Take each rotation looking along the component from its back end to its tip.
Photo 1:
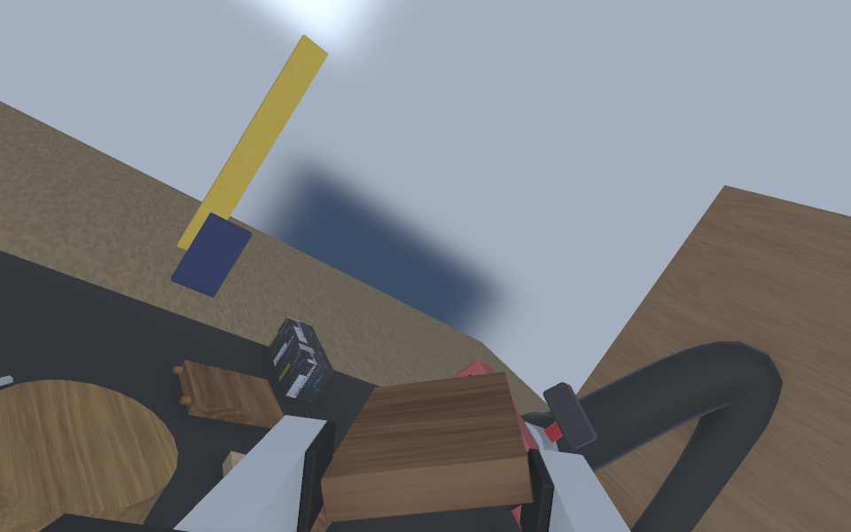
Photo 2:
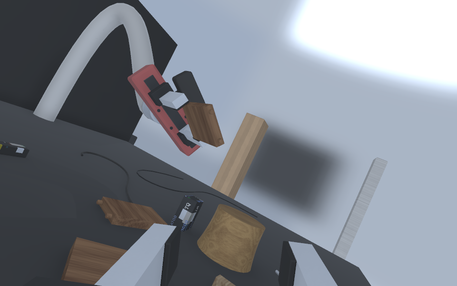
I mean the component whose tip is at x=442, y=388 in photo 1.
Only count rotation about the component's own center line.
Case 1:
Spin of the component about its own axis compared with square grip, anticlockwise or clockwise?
anticlockwise
